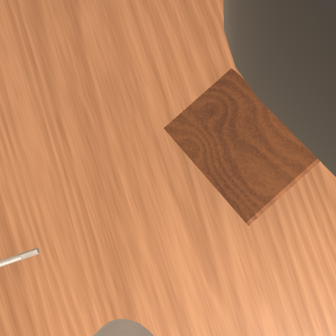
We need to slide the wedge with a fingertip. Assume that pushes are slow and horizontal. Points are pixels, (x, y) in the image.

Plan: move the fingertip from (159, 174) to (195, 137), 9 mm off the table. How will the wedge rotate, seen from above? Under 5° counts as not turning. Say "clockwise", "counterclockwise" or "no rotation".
clockwise
